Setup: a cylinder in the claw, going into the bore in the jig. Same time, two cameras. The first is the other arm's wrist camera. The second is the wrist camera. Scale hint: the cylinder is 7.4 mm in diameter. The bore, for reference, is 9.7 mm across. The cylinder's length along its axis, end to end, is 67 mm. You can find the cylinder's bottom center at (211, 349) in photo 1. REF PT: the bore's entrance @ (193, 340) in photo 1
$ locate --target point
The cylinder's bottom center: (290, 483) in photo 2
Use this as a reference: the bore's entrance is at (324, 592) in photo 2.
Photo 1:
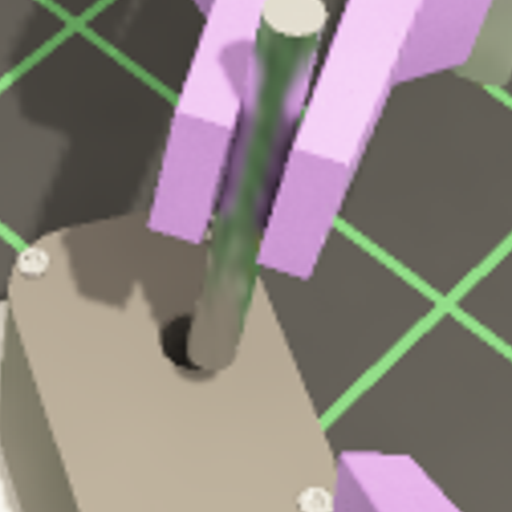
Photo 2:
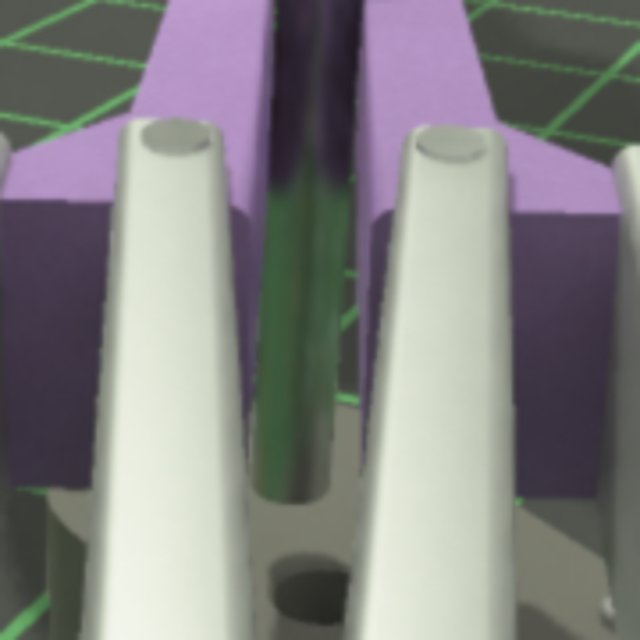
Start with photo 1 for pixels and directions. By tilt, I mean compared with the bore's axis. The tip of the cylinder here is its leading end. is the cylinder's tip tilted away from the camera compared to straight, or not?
no
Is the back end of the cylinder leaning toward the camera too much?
No
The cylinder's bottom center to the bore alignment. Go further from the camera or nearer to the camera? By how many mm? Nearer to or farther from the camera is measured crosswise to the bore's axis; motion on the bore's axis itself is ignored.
further, 5.8 mm
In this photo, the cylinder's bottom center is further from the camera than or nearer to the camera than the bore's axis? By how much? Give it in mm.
nearer, 5.8 mm
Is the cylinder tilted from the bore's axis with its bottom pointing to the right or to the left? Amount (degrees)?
right, 2 degrees
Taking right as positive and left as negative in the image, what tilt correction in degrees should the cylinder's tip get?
-2°
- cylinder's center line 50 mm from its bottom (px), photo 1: (269, 113)
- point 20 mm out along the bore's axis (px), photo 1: (213, 265)
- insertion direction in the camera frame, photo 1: [-0.01, 0.45, 0.90]
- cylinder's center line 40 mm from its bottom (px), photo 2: (314, 78)
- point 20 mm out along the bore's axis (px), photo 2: (330, 391)
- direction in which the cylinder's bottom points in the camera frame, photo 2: [-0.07, 0.94, 0.33]
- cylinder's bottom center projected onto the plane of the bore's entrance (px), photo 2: (288, 559)
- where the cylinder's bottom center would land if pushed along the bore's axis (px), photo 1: (203, 377)
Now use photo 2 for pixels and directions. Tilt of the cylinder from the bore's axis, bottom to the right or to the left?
left
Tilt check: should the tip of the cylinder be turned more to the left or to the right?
right
